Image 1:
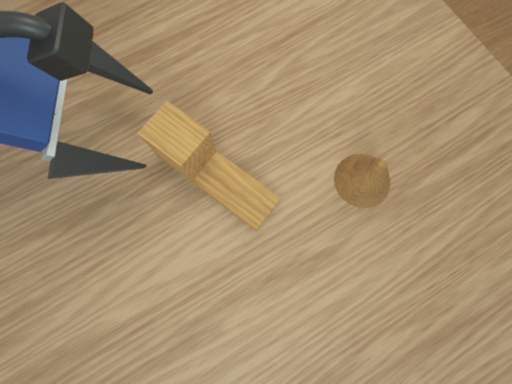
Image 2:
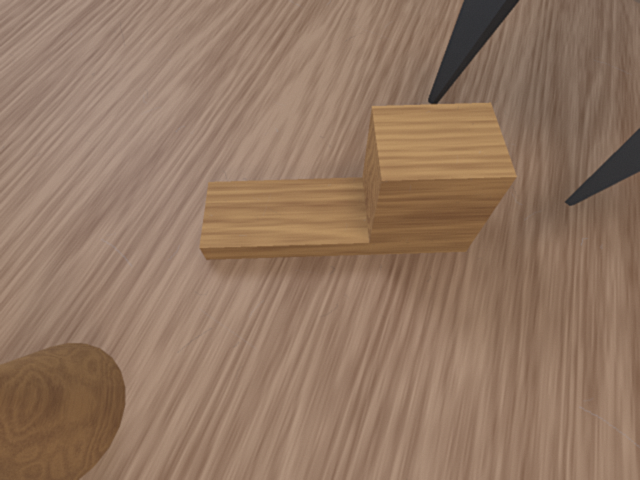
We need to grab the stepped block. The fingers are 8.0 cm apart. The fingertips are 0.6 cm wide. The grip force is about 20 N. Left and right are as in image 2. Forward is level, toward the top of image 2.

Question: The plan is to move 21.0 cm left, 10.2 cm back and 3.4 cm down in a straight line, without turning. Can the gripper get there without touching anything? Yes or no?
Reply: Yes
